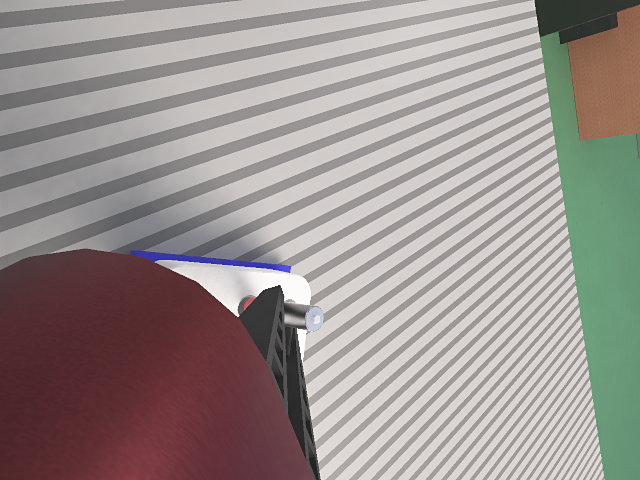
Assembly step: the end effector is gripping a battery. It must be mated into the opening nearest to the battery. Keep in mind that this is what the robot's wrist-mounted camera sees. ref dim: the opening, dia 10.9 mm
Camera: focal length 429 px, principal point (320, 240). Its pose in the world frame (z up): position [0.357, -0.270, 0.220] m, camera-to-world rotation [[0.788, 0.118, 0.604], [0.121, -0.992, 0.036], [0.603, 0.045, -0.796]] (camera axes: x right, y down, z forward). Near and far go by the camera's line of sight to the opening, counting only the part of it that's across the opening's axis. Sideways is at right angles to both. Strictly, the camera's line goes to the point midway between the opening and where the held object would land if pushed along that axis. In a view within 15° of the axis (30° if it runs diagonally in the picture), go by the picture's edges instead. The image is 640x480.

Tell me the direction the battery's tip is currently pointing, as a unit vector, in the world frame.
[-0.11, -0.07, -0.99]

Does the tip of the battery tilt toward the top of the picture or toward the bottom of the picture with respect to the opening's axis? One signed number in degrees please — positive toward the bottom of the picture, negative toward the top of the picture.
5.8

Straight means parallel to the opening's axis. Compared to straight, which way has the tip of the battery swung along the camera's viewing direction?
Toward the camera

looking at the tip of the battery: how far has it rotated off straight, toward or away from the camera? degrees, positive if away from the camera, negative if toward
-4.7°

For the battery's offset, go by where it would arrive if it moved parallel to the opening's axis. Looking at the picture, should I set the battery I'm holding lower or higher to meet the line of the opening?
lower

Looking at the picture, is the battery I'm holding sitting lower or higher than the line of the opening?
higher

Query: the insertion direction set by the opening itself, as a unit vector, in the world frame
[0.00, 0.00, -1.00]

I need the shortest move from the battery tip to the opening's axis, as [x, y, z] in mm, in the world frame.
[-0.9, -0.6, 0.0]
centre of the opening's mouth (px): (249, 308)
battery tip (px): (252, 308)
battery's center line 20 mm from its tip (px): (278, 312)
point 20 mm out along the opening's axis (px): (270, 316)
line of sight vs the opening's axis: 30.0°
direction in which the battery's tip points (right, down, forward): [-0.69, 0.02, 0.72]
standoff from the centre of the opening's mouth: 1.7 mm
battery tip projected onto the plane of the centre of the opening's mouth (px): (250, 307)
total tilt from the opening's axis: 7.4°
